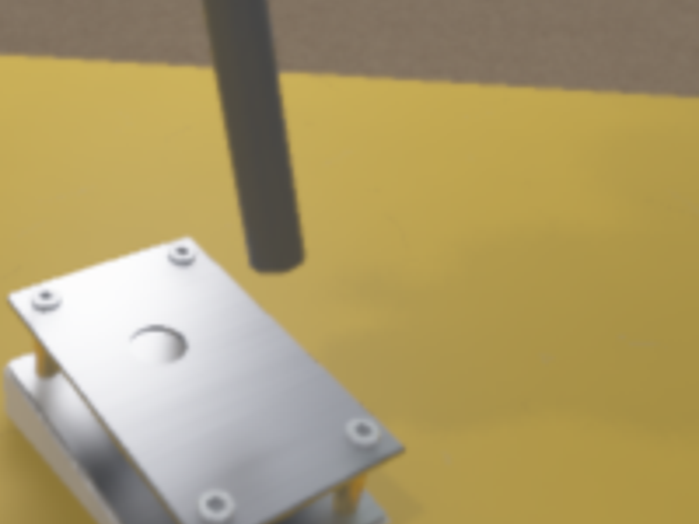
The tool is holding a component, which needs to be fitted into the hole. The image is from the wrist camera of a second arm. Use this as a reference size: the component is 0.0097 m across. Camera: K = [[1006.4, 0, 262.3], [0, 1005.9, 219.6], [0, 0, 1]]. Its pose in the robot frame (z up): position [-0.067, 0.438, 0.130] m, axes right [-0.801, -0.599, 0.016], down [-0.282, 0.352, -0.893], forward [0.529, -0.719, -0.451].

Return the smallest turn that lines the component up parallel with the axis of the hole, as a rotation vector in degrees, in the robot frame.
[5, -15, 2]

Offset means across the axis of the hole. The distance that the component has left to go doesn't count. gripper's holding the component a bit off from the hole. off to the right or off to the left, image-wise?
to the right

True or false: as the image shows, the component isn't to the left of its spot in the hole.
True

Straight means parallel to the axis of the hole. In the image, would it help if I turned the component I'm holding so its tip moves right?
No

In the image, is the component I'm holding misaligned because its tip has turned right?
Yes

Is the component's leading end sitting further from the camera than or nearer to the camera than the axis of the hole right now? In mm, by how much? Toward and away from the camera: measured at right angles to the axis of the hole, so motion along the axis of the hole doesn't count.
3.7 mm nearer

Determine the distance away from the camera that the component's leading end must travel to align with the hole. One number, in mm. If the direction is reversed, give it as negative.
+3.7

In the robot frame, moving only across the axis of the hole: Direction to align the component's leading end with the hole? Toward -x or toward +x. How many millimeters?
17.3 mm +x

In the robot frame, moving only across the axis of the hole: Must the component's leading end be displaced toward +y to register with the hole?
Yes

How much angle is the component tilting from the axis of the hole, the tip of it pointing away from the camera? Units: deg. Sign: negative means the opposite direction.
-5

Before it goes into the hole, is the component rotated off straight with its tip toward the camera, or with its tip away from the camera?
It's rotated with its tip toward the camera.
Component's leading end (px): (277, 259)
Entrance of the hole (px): (158, 344)
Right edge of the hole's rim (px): (188, 348)
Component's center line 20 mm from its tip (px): (259, 152)
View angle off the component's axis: 59°
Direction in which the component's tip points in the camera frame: [0.15, 0.86, 0.49]
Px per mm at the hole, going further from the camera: 3.7
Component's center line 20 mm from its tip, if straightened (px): (293, 157)
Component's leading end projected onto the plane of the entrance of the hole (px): (259, 370)
